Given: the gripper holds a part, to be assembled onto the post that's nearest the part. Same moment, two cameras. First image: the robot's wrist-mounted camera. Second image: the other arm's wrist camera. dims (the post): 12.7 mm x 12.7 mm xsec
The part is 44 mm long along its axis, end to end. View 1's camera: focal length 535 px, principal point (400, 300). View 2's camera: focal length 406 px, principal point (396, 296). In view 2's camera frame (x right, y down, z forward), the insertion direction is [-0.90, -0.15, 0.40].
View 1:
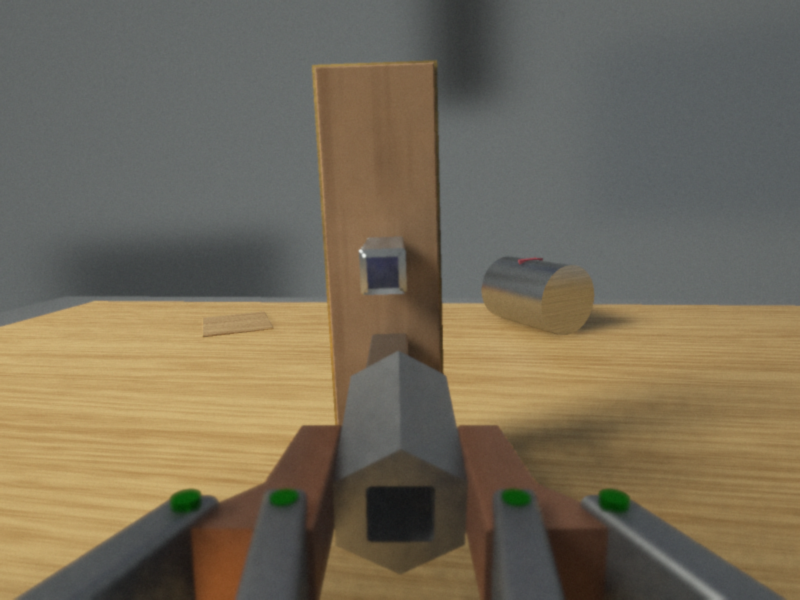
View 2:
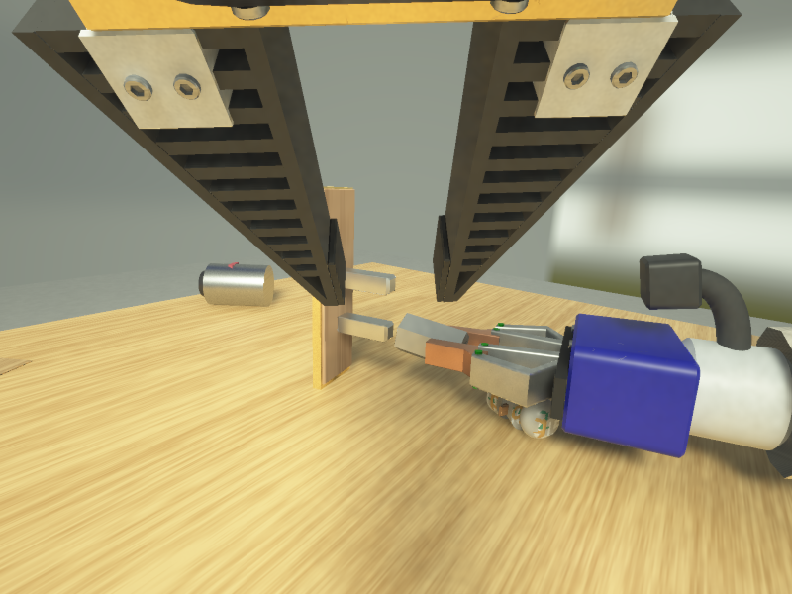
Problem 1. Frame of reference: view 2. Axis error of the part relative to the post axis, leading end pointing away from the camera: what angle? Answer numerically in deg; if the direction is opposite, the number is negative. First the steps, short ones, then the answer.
Leading end at (403, 331)
10 mm back along its center line: (415, 336)
If it were straight, that would be at (416, 334)
The difference has a component of 0.2 px farther from the camera
At about 0.48 px/mm, that's 0.2 / 0.48 = 0.4 mm
Its rear end leans asin(0.4 / 10) = 2° that way, so its leading end points closer to the camera
So: -2
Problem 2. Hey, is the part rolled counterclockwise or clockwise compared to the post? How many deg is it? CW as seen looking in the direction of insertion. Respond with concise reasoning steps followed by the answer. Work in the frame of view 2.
Across its leading end, its midline runs from (399, 349) to (406, 313)
Matched to the post, that would run from (399, 349) to (406, 314)
So it's rolled about 2° clockwise
So: clockwise, 2 degrees
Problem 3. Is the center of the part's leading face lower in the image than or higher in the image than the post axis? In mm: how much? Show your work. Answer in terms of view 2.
Leading end at (403, 331), post at (390, 332)
Gap along the axis ≈ 8.3 mm
Pushed straight on, it lands at (392, 329)
Its miss has a component of 2.7 px up in the image
Scale that way ≈ 1.41 px/mm
Offset = 2.7 / 1.41 = 1.9 mm
So: higher, 1.9 mm
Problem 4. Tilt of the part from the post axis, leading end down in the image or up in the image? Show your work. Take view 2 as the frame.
Leading end at (403, 331)
10 mm back along its center line: (415, 336)
If it were straight, that would be at (416, 334)
The difference has a component of 1.6 px down in the image
At about 1.43 px/mm, that's 1.6 / 1.43 = 1.1 mm
Its rear end leans asin(1.1 / 10) = 6° that way, so its leading end points up in the image
So: up
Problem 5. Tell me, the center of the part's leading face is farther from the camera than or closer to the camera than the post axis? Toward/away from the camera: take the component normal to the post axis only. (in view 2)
farther
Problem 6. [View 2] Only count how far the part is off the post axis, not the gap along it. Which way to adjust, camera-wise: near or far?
Near.
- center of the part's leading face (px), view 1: (398, 400)
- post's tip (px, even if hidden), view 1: (387, 391)
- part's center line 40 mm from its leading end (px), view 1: (400, 500)
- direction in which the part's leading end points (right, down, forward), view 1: [-0.01, -0.32, 0.95]
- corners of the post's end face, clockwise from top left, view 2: (387, 327), (394, 323), (393, 336), (387, 341)
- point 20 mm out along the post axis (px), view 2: (416, 337)
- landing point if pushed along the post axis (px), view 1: (398, 388)
